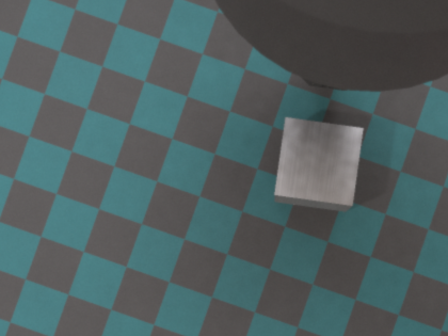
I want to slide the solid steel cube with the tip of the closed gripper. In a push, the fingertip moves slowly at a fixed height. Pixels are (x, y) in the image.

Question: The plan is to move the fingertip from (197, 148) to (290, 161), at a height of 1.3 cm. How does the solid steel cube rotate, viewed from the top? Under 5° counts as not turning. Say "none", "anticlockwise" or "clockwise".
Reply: none
